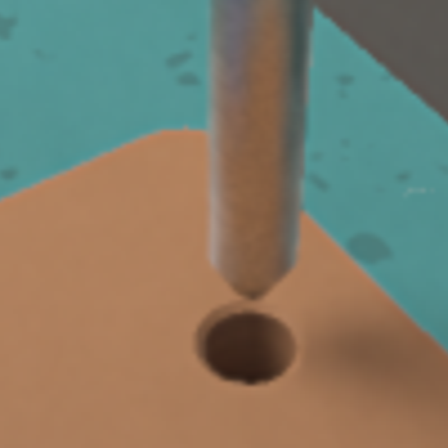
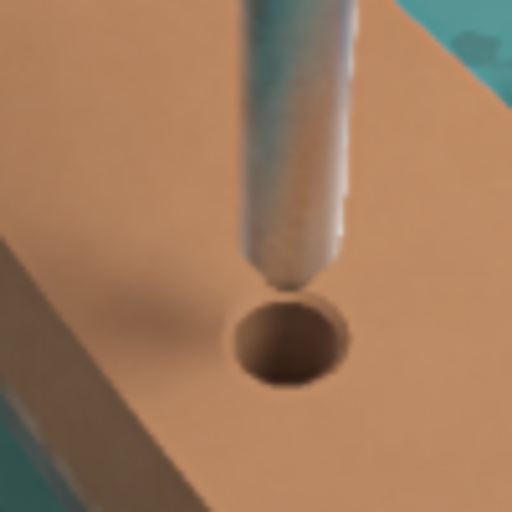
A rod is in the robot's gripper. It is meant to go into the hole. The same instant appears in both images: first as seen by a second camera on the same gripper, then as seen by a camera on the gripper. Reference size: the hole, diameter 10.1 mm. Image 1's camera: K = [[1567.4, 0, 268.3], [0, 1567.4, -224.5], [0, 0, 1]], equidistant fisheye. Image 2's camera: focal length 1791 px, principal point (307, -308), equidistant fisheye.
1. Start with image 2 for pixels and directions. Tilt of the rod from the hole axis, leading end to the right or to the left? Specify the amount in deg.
0°

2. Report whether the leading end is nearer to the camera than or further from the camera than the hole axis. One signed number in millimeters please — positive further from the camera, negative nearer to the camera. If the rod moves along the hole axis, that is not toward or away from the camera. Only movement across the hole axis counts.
0
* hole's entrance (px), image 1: (250, 342)
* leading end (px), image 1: (252, 284)
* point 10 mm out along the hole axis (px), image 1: (252, 283)
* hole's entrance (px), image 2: (286, 337)
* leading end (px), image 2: (288, 275)
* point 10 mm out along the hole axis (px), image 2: (288, 274)
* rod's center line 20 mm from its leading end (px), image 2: (292, 128)
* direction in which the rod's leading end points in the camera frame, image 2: [-0.03, 0.83, 0.56]
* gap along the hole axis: 10 mm
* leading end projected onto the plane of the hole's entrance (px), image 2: (286, 337)
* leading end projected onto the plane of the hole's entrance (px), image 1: (250, 342)
